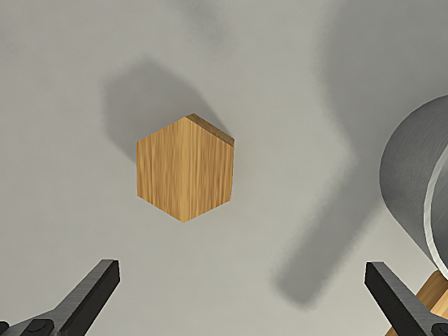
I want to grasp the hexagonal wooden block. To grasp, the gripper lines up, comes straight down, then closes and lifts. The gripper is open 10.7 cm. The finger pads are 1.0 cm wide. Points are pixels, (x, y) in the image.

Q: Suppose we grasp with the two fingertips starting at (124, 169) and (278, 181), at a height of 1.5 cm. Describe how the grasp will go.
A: It's held firmly, and lifts cleanly.
